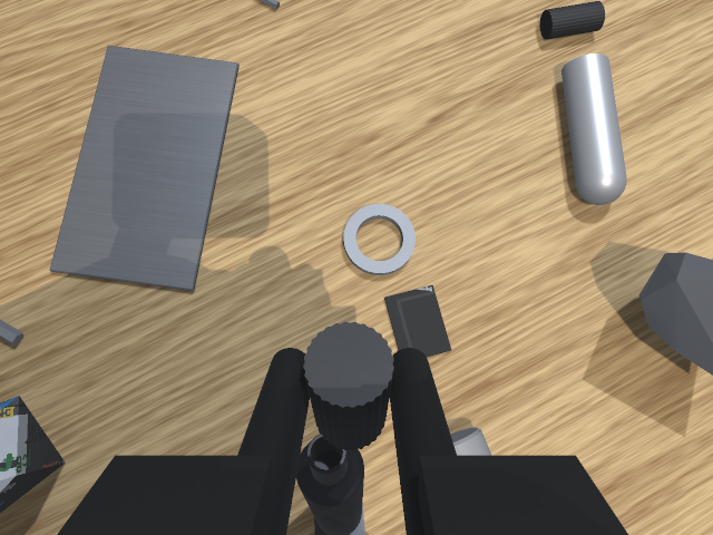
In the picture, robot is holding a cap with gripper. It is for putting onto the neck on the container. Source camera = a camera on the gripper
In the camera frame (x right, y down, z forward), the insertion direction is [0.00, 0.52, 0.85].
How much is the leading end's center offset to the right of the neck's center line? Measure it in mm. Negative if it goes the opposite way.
6.6
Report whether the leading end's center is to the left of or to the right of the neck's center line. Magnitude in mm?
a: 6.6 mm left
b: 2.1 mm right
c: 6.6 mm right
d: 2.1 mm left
c
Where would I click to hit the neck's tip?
(326, 452)
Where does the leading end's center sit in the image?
(350, 414)
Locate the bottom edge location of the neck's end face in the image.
(326, 473)
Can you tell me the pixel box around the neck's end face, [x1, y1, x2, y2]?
[306, 432, 346, 473]
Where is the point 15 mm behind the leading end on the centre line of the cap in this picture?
(349, 390)
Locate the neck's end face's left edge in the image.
(306, 452)
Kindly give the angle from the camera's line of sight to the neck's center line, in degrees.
13
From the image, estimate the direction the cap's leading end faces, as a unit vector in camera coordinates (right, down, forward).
[0.00, 0.52, 0.85]
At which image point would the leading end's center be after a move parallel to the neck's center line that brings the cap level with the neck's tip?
(351, 453)
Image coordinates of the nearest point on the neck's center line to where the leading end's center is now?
(318, 412)
